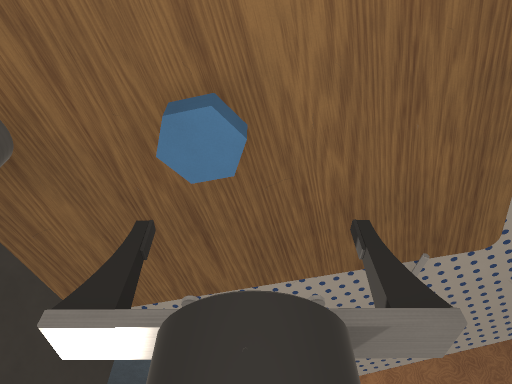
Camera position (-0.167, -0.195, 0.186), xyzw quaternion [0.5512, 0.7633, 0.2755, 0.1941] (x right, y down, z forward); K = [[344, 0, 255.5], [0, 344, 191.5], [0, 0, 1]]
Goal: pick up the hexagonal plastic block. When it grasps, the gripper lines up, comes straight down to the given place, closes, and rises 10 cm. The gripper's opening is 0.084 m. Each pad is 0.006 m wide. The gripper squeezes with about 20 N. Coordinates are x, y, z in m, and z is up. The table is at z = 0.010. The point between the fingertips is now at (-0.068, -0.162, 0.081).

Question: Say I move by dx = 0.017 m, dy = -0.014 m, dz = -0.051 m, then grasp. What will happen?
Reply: The fingers miss it, and close on air.

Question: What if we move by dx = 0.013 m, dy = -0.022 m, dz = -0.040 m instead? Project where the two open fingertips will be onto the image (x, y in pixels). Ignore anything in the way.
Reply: (125, 178) and (285, 177)

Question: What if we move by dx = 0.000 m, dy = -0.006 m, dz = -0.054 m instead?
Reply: (164, 151) and (318, 151)
